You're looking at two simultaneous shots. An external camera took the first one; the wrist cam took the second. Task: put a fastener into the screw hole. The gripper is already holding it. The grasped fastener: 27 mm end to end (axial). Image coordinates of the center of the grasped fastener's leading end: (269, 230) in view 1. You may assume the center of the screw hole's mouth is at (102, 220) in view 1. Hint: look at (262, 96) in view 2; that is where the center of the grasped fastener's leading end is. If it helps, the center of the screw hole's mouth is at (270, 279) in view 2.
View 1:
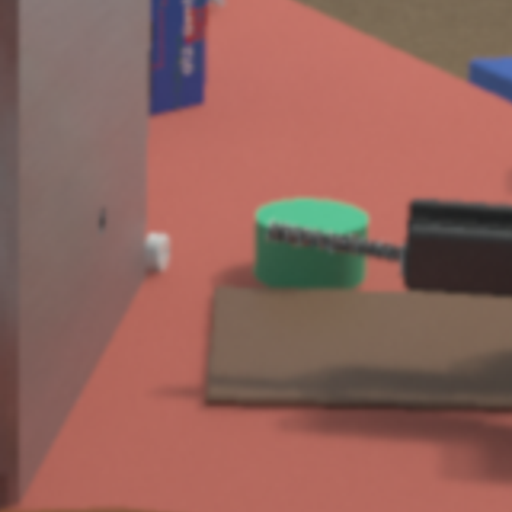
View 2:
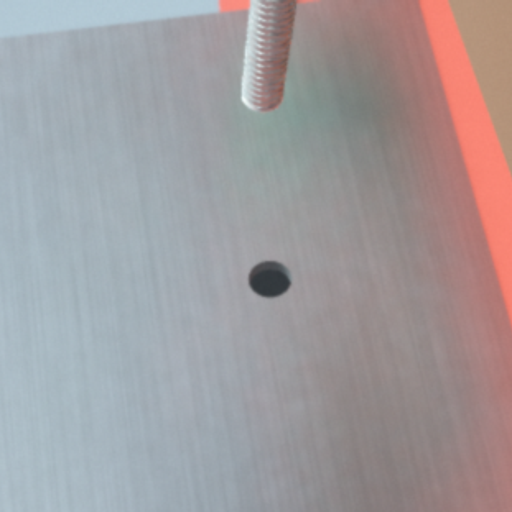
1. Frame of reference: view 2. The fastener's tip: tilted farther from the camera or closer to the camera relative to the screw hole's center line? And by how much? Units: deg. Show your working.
If it were straight, the fastener would be seen about 41° from end-on
It's seen about 40° from end-on
Its back end leans 41 - 40 = 1° closer to the camera, so its tip points farther from the camera
So: Farther, 1 degree

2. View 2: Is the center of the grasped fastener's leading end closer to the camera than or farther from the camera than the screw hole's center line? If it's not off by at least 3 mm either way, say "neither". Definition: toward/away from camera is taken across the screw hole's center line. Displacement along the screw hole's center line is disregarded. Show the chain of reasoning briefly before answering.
View 2: tip at (262, 96), screw hole at (270, 279)
View 1: tip at (269, 230), screw hole at (102, 220)
Let g be the gap along the axis, d the offset away from view 2's camera, and s the offset to the right in view 2
s ≈ 0.0 mm
In view 2 it looks 17.0 mm out along the axis: 0.54 g + 0.84 d = 17.0
In view 1 it looks 28.9 mm out along the axis: 0.98 g + 0.2 d + 0.04 s = 28.9
Solving: g = 29.2 mm, d = 1.5 mm
So: neither

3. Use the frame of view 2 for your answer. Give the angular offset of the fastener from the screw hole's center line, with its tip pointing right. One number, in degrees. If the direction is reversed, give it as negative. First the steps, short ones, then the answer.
Tip at (262, 96)
10 mm back along its center line: (271, 20)
If it were straight, that would be at (258, 18)
The difference has a component of 12.5 px right
At about 11.63 px/mm, that's 12.5 / 11.63 = 1.1 mm
Its back end leans asin(1.1 / 10) = 6° that way, so its tip points left
So: -6
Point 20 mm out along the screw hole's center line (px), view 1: (215, 228)
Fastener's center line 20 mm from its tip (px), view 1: (381, 250)
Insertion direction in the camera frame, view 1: [-1.00, -0.06, 0.05]
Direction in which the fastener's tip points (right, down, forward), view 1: [-0.98, -0.17, 0.05]
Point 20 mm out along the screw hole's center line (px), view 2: (265, 170)
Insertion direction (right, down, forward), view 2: [-0.03, 0.42, 0.91]
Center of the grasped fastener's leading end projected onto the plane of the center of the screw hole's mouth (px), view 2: (269, 268)
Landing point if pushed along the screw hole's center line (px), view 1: (104, 219)

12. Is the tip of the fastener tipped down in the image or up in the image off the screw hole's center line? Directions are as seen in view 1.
Up

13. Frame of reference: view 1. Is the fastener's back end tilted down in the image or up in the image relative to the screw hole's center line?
Down
